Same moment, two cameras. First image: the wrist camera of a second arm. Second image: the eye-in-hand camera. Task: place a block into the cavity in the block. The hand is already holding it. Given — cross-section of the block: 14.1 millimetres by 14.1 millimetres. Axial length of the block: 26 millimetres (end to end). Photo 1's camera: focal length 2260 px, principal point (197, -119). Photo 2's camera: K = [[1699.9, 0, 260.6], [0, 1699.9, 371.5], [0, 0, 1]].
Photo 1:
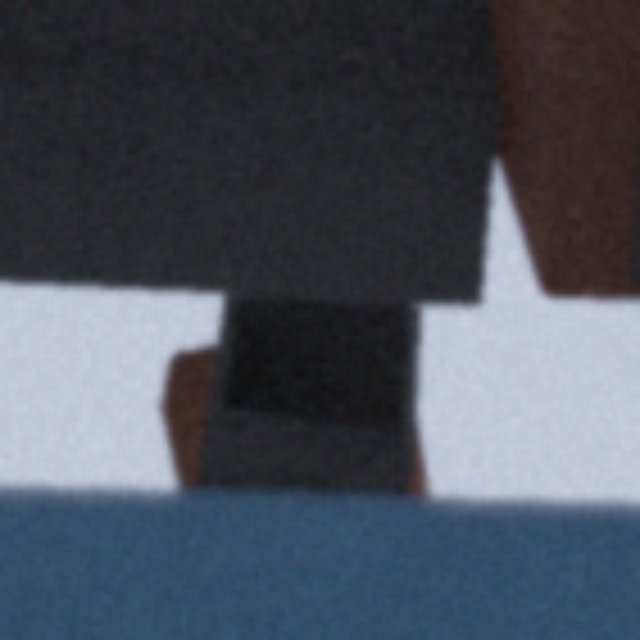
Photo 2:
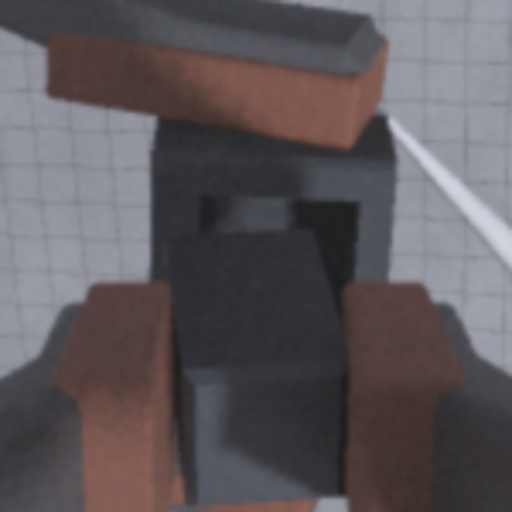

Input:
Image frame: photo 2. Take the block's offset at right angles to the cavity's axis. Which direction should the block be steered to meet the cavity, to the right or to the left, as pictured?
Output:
It should be steered to the right.

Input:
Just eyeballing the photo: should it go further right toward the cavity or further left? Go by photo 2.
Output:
It should go further right.

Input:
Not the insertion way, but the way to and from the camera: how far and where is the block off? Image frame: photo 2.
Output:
2.7 mm too close to the camera

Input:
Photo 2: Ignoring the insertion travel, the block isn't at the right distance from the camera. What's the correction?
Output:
Move it farther from the camera.

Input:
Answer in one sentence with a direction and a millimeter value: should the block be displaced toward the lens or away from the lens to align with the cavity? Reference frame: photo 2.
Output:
It should be displaced 2.7 mm away from the lens.

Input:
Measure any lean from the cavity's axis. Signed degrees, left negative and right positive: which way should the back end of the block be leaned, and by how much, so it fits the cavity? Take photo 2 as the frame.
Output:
-6°

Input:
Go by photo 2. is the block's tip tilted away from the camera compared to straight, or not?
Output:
no

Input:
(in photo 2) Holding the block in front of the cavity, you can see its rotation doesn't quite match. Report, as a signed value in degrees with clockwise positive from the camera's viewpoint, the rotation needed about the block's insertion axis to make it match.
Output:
+2 degrees

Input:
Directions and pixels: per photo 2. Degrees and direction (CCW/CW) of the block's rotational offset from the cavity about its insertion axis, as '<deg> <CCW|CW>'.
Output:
2 CCW
